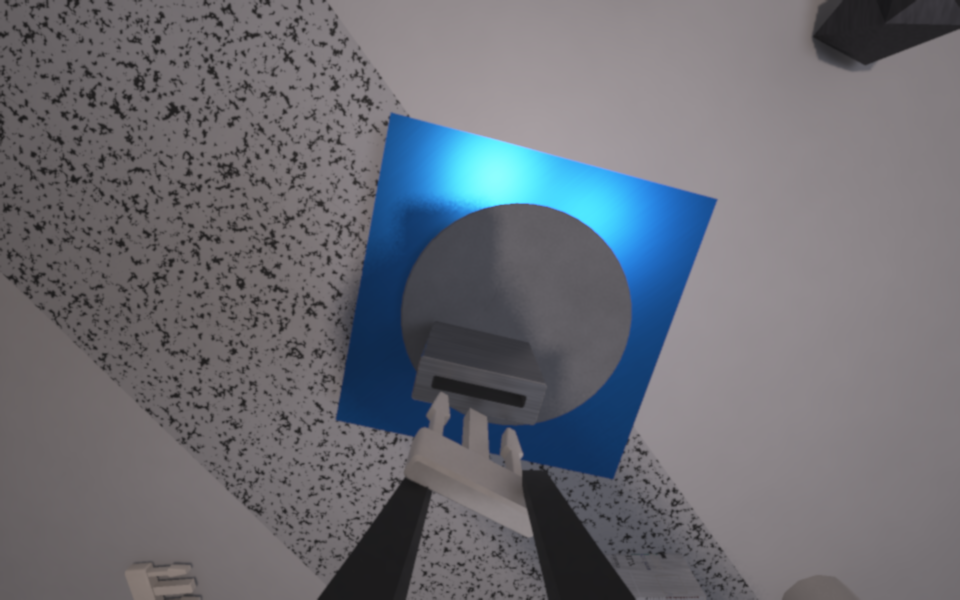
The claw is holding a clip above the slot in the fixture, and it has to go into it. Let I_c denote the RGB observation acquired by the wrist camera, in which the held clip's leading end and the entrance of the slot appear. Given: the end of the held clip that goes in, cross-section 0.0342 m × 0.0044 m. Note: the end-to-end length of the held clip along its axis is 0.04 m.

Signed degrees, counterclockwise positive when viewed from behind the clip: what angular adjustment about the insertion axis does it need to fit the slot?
+17

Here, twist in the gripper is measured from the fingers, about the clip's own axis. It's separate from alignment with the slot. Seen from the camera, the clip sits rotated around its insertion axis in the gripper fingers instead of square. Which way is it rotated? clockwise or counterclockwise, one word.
clockwise

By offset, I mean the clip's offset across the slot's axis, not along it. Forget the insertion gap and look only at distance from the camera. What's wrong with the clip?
Too far from the camera.

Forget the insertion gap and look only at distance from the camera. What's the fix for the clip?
Move it toward the camera.

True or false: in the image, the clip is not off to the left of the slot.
False

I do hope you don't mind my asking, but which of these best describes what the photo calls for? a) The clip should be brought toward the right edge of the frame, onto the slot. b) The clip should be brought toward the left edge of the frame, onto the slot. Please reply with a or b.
a

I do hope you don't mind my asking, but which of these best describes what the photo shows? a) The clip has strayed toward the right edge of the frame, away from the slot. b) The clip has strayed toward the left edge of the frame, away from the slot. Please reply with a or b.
b
